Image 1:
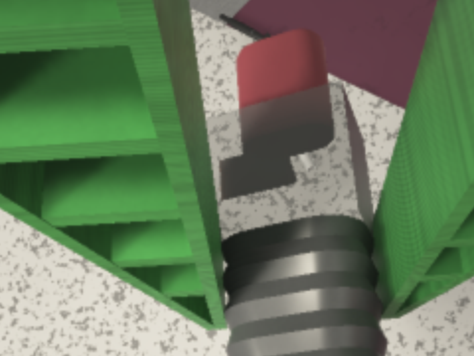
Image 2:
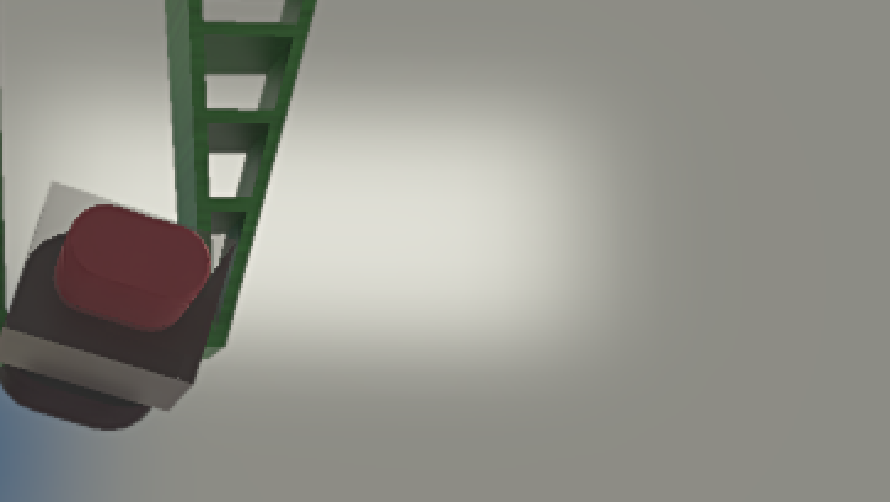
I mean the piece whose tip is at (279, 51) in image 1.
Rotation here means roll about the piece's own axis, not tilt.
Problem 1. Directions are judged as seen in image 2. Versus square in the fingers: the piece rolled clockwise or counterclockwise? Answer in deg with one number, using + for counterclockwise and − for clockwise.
-19
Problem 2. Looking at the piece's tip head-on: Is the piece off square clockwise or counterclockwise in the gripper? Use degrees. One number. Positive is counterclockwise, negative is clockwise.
-19
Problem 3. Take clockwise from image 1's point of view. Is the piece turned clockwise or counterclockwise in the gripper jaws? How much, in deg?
counterclockwise, 19 degrees
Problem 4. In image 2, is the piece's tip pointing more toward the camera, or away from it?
toward
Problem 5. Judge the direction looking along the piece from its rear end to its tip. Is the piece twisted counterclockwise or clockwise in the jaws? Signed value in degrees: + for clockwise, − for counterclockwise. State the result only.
-19
